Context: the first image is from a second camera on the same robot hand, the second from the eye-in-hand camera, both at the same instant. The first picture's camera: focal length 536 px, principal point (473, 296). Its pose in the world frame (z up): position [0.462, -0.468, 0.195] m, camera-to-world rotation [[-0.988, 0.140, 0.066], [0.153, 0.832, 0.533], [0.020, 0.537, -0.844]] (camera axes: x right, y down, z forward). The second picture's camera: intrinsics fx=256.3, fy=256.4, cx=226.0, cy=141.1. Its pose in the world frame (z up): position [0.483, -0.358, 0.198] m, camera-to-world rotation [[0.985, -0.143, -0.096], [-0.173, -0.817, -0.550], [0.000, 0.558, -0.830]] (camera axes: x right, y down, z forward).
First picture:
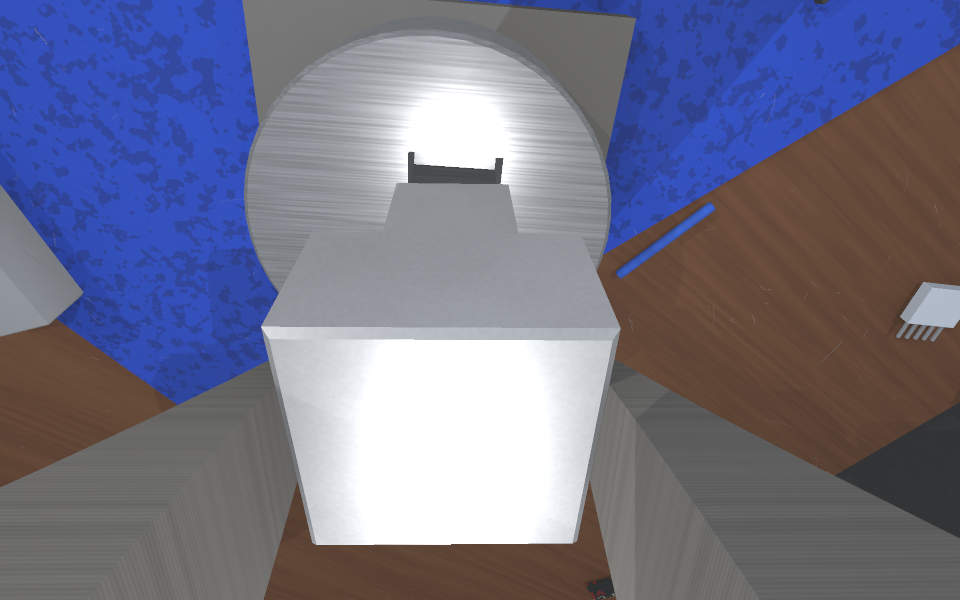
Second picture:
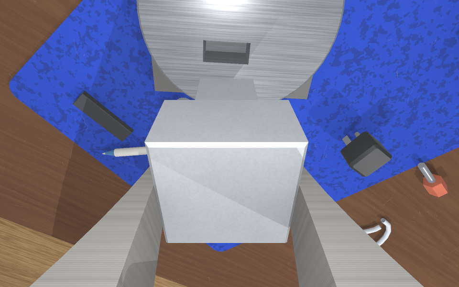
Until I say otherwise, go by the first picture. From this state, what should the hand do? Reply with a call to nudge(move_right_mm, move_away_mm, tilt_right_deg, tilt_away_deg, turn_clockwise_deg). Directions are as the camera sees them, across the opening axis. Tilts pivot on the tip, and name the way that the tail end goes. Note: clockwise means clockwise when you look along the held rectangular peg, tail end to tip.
nudge(0.4, 8.1, 0, 0, 3)
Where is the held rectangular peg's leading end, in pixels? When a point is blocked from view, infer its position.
(452, 202)
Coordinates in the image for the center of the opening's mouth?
(454, 175)
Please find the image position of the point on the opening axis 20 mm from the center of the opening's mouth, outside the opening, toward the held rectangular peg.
(454, 197)
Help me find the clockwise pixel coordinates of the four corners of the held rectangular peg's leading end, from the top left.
(401, 185), (503, 186), (501, 218), (403, 218)
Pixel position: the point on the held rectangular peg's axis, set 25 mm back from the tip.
(451, 245)
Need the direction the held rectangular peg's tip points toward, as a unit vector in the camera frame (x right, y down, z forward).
[-0.02, -0.54, 0.84]
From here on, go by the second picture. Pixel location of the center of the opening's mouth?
(226, 52)
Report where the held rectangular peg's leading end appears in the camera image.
(226, 87)
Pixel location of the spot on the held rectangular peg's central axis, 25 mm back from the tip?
(226, 107)
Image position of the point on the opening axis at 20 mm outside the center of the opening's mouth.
(226, 61)
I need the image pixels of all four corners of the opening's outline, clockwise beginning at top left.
(203, 40), (250, 43), (248, 64), (203, 61)
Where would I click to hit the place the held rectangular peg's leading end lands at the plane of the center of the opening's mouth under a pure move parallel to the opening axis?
(226, 64)
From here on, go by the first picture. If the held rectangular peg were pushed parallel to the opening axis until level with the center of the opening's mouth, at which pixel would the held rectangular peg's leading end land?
(454, 152)
